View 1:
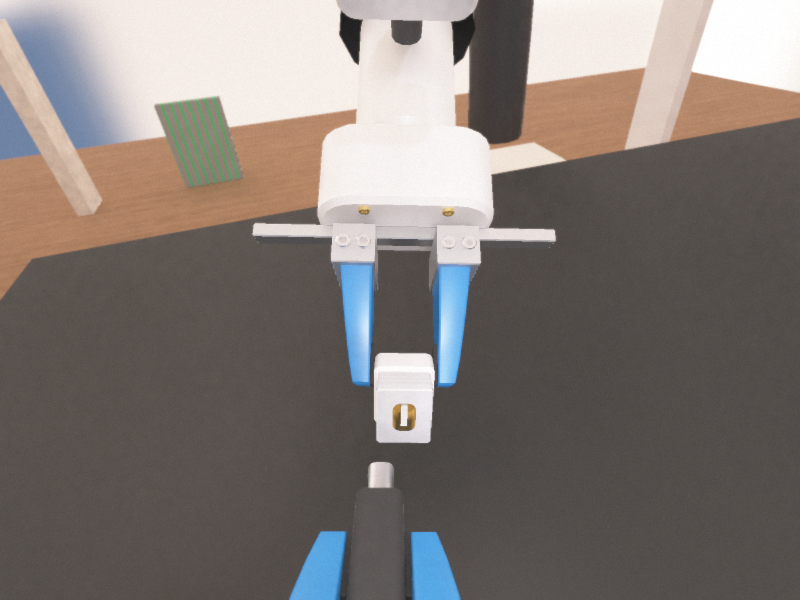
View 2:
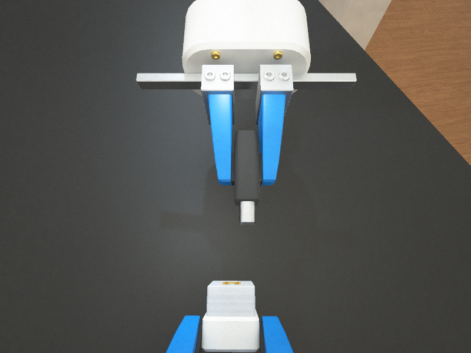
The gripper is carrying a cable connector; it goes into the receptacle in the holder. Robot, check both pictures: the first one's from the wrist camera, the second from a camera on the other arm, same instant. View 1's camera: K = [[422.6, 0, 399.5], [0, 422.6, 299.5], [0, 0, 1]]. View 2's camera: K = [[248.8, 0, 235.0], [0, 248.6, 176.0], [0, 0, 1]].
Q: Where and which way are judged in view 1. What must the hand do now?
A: Move the cable connector 8 mm right. Then guide it straight in.
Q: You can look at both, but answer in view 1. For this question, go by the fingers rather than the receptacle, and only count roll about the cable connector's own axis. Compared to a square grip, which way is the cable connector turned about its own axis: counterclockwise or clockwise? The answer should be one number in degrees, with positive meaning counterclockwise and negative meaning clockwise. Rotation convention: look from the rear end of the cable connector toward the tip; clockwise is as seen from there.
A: 0
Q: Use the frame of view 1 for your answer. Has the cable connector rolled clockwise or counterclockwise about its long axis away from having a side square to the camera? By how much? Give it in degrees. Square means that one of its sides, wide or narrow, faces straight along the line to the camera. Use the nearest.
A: counterclockwise, 1°
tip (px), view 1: (381, 476)
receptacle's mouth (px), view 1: (404, 417)
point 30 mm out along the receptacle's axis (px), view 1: (406, 482)
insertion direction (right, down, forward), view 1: [-0.01, -0.40, 0.92]
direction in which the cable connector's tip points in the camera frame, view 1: [-0.01, -0.40, 0.92]
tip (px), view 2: (247, 223)
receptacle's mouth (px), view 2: (231, 283)
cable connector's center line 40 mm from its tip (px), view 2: (246, 151)
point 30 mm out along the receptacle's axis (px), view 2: (232, 219)
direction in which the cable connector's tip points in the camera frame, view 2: [0.00, 0.95, -0.31]
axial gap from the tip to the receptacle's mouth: 28 mm
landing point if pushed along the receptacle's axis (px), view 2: (247, 283)
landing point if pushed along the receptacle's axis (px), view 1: (383, 417)
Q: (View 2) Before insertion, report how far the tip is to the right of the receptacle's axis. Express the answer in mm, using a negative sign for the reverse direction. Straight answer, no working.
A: 8
